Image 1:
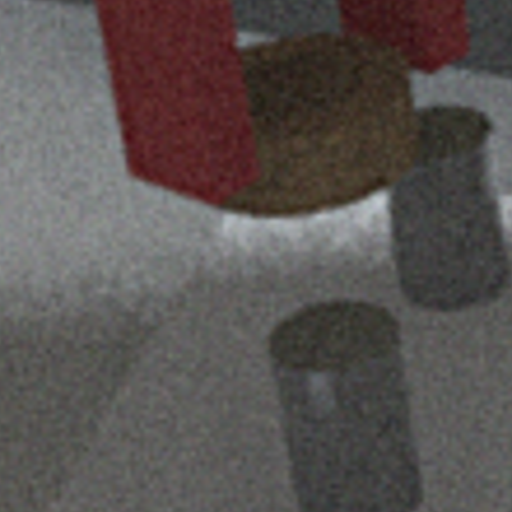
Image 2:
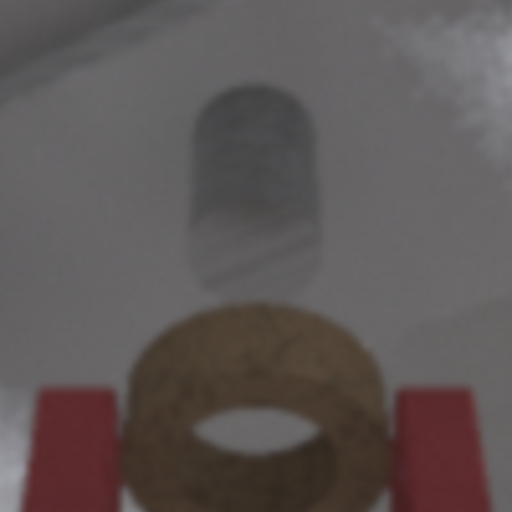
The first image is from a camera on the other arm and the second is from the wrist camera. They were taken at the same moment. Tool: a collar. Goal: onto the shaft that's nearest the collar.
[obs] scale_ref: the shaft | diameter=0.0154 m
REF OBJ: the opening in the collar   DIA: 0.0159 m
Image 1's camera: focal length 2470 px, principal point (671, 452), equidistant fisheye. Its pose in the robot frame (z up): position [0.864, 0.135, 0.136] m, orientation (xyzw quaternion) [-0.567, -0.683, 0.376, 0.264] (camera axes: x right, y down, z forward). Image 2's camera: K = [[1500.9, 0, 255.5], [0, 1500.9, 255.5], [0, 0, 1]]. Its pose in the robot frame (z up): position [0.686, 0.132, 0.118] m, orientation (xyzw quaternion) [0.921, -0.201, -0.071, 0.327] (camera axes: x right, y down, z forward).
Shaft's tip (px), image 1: (332, 335)
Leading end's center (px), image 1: (303, 161)
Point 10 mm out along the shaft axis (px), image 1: (320, 261)
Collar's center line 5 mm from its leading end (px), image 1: (297, 121)
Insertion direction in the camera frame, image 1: [0.07, 0.81, 0.58]
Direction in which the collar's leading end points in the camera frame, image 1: [0.07, 0.81, 0.58]
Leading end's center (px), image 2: (256, 398)
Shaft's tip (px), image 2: (254, 254)
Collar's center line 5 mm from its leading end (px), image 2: (256, 434)
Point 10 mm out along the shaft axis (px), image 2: (254, 313)
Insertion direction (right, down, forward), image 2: [0.00, -0.63, 0.78]
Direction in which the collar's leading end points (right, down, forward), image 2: [0.00, -0.63, 0.77]
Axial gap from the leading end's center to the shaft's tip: 23 mm
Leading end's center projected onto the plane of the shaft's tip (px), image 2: (256, 253)
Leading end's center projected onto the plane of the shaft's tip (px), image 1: (332, 336)
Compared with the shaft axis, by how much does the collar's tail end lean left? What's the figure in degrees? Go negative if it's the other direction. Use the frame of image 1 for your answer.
0
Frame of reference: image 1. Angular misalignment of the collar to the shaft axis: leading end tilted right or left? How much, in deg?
0°
